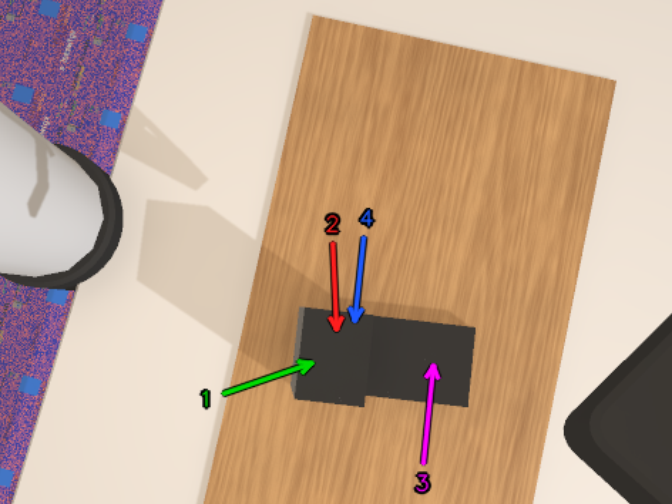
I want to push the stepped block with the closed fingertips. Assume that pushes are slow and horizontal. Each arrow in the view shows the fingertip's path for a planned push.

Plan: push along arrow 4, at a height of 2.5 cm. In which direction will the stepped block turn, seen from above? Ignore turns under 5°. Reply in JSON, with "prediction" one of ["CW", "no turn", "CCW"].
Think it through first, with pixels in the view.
The push goes from [363, 237] to [354, 320].
In the view, it goes mostly down.
The center of mass is at [350, 354].
The push's line passes through the center of mass.
Pushing down, through the center of mass, slides it with almost no turn.
Answer: {"prediction": "no turn"}
